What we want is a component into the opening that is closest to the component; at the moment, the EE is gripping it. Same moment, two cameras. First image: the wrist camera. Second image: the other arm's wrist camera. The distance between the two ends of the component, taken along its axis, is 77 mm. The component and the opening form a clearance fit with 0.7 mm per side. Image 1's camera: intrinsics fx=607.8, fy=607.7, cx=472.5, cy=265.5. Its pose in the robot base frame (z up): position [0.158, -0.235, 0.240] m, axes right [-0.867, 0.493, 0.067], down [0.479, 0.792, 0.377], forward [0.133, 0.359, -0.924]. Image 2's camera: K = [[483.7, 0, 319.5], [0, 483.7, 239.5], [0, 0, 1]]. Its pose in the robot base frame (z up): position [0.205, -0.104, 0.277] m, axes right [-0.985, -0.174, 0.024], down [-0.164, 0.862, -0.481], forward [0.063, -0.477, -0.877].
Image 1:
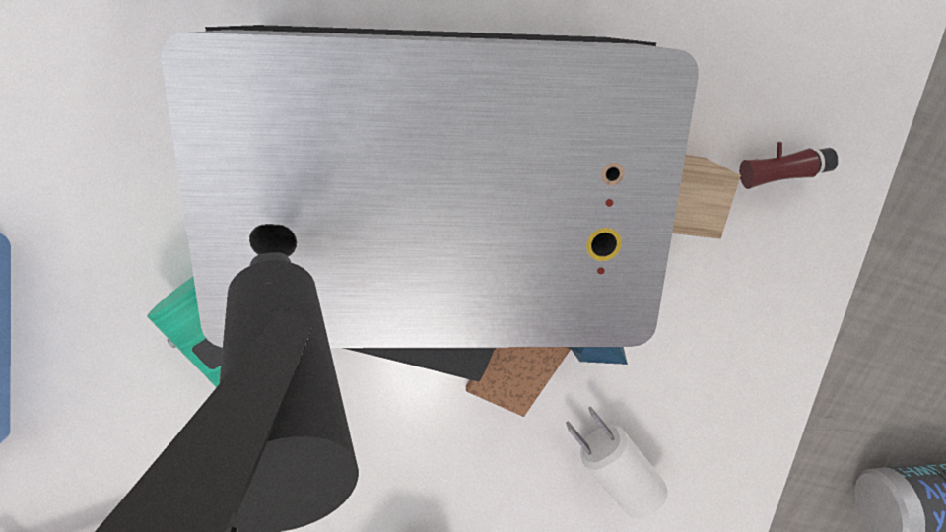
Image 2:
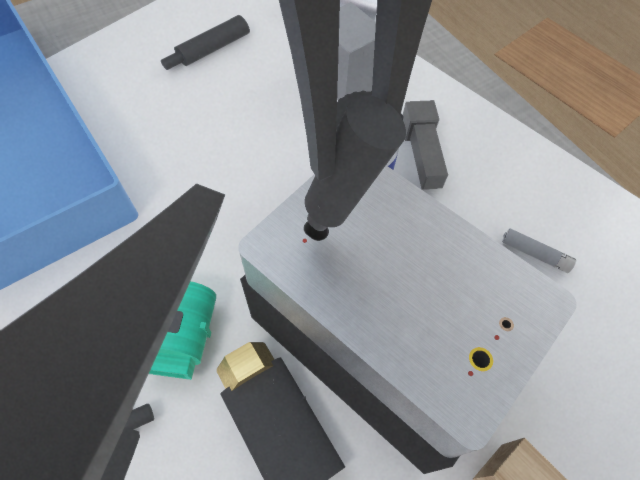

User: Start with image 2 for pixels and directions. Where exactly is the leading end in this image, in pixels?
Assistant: [317, 221]
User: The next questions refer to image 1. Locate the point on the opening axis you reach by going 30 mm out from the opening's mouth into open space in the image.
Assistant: [239, 290]
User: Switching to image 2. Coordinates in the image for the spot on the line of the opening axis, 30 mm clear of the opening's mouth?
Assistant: [317, 191]
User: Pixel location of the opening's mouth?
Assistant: [316, 229]
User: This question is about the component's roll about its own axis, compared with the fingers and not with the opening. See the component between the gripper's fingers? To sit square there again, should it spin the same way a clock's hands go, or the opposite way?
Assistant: It should spin the same way as a clock's hands, by 21°.
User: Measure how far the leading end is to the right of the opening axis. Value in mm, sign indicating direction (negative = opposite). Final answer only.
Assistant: 0.4
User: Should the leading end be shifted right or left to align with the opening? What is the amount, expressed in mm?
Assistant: left, 0.4 mm
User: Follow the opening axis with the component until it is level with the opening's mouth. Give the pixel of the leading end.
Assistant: [316, 235]
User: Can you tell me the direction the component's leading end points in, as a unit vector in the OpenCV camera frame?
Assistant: [-0.21, 0.32, 0.92]
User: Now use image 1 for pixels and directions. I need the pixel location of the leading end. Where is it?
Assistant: [270, 266]
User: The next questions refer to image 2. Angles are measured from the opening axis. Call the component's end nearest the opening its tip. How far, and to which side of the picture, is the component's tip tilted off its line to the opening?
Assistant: 11° to the left
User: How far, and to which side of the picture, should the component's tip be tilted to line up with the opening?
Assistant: 11° to the right
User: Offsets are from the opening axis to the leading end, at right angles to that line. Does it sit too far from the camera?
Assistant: No.
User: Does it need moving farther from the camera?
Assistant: Yes.
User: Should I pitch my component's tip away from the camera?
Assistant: No.
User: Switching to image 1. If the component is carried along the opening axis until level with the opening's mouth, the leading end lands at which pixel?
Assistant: [282, 248]
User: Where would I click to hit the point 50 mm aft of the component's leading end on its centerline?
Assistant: [278, 376]
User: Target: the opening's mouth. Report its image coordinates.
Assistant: [273, 241]
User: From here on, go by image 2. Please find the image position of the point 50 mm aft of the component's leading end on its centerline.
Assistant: [349, 166]
